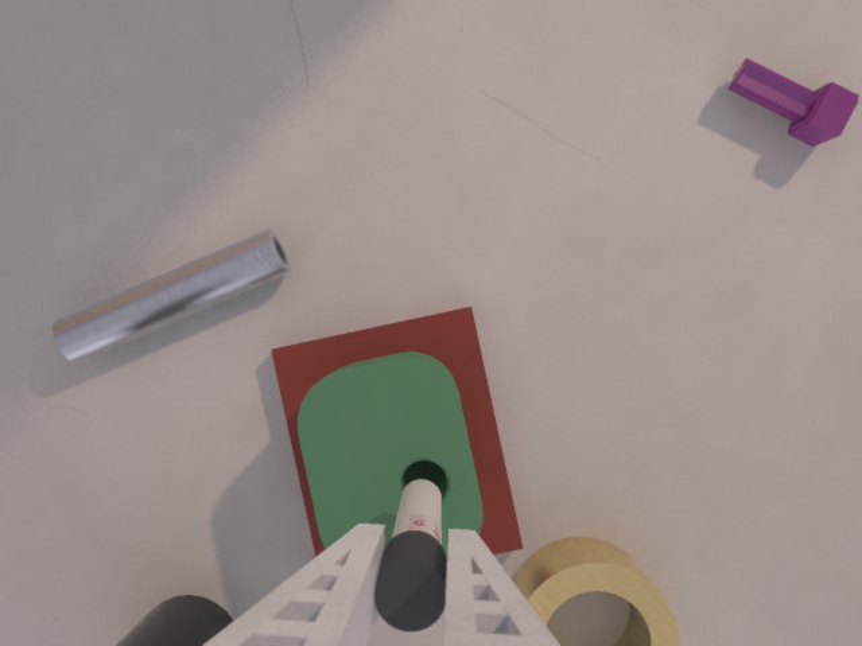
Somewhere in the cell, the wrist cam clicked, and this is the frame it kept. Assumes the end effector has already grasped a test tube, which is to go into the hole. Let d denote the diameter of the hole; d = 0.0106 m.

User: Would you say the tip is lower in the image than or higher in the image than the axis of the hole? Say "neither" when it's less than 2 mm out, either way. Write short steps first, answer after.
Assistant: Tip at (421, 498), hole at (424, 484)
Gap along the axis ≈ 8.3 mm
Pushed straight in, it lands at (422, 488)
Its miss has a component of 4.0 px toward the bottom of the picture
Scale that way ≈ 4.41 px/mm
Offset = 4.0 / 4.41 = 0.9 mm
Final answer: neither

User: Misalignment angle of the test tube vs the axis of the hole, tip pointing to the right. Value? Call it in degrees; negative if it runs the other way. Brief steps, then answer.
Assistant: Tip at (421, 498)
30 mm back along its center line: (415, 547)
If it were straight, that would be at (415, 546)
The difference has a component of 0.0 px to the left
At about 5.86 px/mm, that's 0.0 / 5.86 = 0.0 mm
Its back end leans asin(0.0 / 30) = 0° that way
Final answer: 0

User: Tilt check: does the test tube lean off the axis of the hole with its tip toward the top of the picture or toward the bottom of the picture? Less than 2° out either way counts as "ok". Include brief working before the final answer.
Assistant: Tip at (421, 498)
30 mm back along its center line: (415, 547)
If it were straight, that would be at (415, 546)
The difference has a component of 0.7 px toward the bottom of the picture
At about 5.84 px/mm, that's 0.7 / 5.84 = 0.1 mm
Its back end leans asin(0.1 / 30) = 0° that way
Final answer: ok

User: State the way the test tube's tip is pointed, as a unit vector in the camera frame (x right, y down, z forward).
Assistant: [0.02, -0.02, 1.00]

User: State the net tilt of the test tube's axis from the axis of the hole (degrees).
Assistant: 0°
